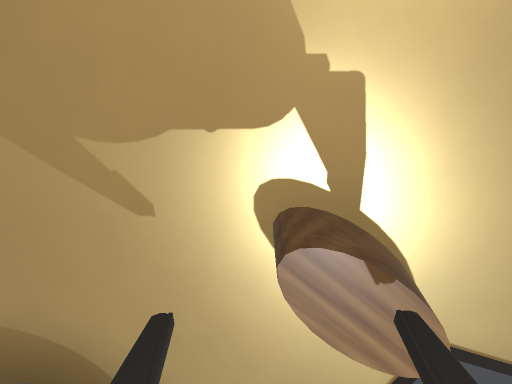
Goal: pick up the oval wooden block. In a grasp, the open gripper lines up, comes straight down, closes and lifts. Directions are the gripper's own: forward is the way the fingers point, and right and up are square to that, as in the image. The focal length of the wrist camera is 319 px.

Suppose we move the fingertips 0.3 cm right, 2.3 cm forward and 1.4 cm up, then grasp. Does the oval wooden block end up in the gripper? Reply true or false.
false

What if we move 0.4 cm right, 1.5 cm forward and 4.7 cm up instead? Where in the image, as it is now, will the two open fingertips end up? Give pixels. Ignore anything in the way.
(178, 171) and (416, 169)
